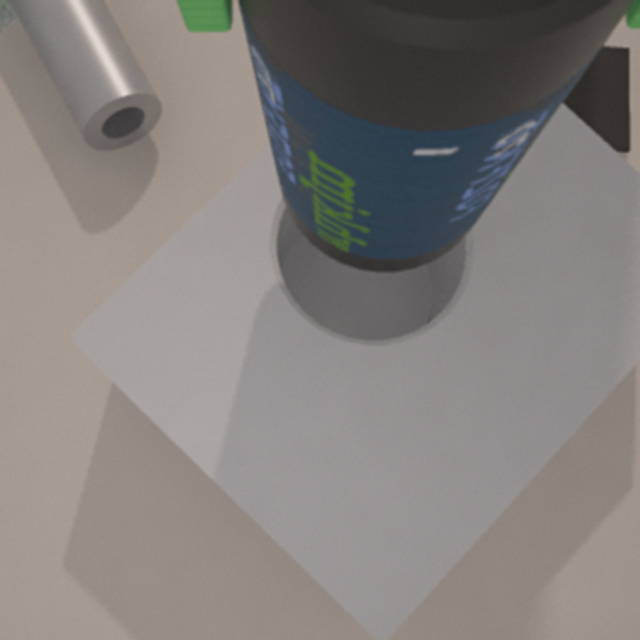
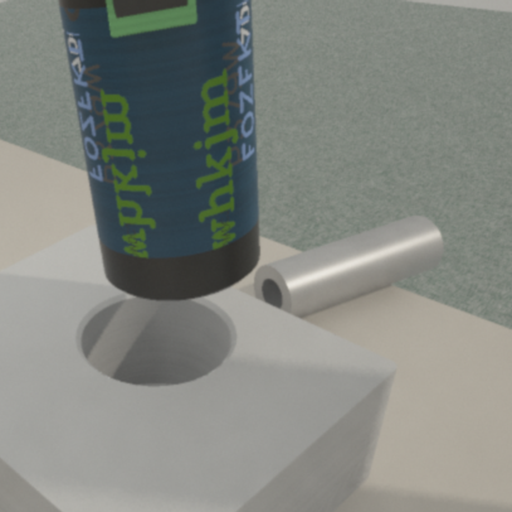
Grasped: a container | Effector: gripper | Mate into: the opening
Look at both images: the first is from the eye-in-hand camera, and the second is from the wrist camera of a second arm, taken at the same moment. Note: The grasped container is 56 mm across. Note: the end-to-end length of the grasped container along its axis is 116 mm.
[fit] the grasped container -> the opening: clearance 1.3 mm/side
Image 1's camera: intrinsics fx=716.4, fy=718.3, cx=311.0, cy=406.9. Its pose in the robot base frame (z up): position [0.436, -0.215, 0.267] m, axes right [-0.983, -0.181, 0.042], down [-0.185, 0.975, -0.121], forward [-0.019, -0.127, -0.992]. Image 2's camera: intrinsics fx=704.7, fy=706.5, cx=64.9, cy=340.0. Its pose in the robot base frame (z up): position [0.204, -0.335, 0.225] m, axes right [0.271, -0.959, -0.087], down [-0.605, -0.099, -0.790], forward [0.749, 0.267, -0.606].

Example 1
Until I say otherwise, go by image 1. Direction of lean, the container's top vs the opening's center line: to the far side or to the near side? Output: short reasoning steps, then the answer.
If it were straight, the container would be seen about 27° from end-on
It's seen about 20° from end-on
Its top leans 27 - 20 = 7° to the near side, so its lower end points to the far side
So: near side

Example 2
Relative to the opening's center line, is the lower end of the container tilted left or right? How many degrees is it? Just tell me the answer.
right, 2°

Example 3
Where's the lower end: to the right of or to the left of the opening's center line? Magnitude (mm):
left, 3.7 mm

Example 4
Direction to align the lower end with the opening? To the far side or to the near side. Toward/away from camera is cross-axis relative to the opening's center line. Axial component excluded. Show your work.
Image 1: lower end at [384, 168], opening at [372, 244]
Image 2: lower end at [180, 264], opening at [155, 333]
Let g be the gap along the axis, d the offset away from image 1's camera, and s the offset to the right in image 1
s ≈ -3.7 mm
In image 1 it looks 19.3 mm out along the axis: 0.36 g + 0.93 d + 0.02 s = 19.3
In image 2 it looks 25.0 mm out along the axis: 0.8 g - 0.19 d - 0.57 s = 25.0
Solving: g = 30.7 mm, d = 8.9 mm
So: near side

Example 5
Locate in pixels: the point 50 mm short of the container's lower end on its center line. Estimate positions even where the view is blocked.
[403, 77]

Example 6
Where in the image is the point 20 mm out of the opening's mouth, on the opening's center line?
[381, 219]

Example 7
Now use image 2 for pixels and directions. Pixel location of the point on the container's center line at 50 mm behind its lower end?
[166, 128]

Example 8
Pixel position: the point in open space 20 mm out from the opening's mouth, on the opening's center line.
[154, 290]

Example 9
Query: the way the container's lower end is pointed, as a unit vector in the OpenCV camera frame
[0.18, 0.83, 0.53]

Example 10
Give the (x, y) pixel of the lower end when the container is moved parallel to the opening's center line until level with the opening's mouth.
[179, 331]

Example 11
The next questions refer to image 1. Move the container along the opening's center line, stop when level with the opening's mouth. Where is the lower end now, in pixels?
[370, 214]
